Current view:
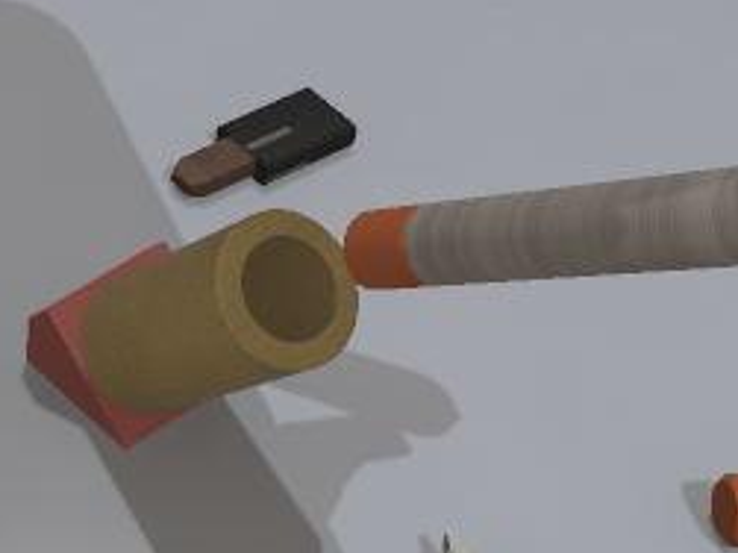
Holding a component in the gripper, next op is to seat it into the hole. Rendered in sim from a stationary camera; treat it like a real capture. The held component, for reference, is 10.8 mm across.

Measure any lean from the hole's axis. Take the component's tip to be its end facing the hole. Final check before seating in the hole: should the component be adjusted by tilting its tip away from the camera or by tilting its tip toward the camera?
It should be adjusted by tilting its tip 5° away from the camera.
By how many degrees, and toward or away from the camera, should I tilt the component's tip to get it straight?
5 degrees, away from the camera.
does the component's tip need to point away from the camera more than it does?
yes
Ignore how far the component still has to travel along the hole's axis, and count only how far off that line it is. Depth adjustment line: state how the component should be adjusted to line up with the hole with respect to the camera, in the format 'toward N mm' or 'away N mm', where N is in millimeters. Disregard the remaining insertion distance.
toward 5.6 mm
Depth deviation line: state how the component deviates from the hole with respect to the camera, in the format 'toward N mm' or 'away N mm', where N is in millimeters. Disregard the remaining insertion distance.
away 5.6 mm
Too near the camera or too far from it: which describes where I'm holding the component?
Too far from it.
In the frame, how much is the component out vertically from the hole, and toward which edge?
1.0 mm, toward the top edge
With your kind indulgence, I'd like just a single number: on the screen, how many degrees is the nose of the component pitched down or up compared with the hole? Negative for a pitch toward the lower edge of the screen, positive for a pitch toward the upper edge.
+11°
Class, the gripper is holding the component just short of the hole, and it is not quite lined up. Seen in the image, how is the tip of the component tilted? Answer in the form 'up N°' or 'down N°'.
up 11°
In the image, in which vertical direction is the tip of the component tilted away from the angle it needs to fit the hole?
Up
